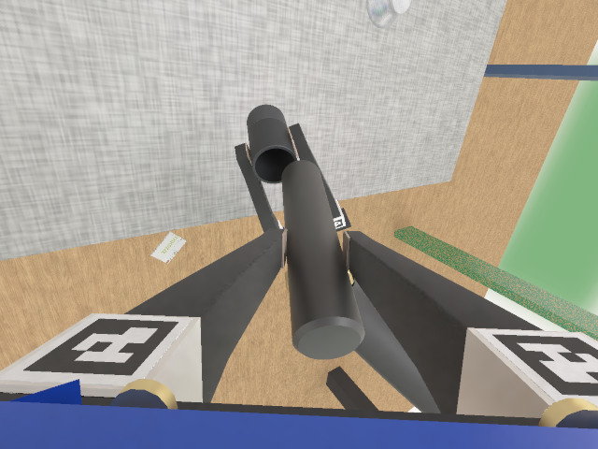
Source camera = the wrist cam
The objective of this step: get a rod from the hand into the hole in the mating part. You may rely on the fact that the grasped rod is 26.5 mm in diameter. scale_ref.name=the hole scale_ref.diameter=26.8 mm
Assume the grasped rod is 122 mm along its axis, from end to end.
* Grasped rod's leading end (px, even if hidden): [301, 176]
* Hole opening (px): [275, 165]
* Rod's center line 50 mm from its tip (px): [308, 221]
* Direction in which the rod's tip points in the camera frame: [-0.08, -0.61, 0.78]
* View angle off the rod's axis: 29°
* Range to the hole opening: 20.3 cm
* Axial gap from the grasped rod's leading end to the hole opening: 5 mm
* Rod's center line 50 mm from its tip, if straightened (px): [317, 230]
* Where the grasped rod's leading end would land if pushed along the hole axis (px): [299, 172]

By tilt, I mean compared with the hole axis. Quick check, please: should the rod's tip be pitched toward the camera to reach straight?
Yes

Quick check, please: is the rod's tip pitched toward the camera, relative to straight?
No

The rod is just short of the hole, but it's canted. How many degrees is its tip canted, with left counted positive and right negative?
-4°

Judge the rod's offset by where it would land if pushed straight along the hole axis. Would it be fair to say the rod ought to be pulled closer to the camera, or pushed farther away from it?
pulled

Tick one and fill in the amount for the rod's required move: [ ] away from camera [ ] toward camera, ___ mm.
Toward camera, 10 mm

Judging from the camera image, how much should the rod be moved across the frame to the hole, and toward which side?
15 mm toward the left

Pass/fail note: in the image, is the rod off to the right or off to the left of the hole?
Off to the right
